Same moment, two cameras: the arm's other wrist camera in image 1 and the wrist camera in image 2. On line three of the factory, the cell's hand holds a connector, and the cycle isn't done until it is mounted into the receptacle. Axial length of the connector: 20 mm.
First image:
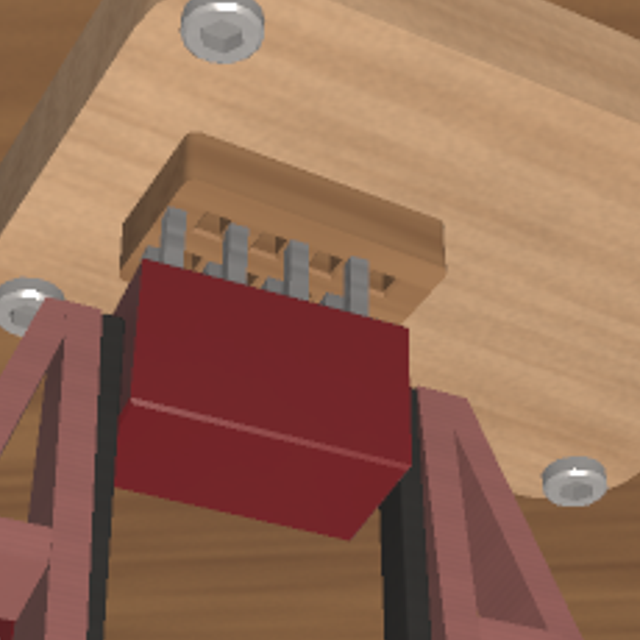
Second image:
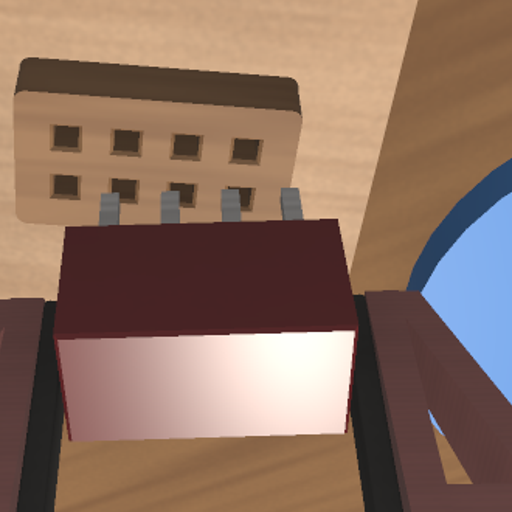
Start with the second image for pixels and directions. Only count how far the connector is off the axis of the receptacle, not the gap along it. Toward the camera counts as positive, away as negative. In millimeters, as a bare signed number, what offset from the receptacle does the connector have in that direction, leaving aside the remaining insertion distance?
-3.6
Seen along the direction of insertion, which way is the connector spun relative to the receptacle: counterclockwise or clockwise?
It's spun counterclockwise.
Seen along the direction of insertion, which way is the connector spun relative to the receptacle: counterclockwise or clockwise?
It's spun counterclockwise.
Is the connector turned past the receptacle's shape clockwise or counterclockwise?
counterclockwise
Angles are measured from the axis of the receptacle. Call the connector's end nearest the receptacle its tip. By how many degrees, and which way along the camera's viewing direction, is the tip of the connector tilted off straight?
2° away from the camera
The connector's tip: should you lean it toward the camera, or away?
toward
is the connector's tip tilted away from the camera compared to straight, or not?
yes
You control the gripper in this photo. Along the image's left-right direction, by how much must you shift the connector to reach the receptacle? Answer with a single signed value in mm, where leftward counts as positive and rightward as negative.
+4.0 mm
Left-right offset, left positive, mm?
-4.0 mm
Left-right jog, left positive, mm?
4.0 mm
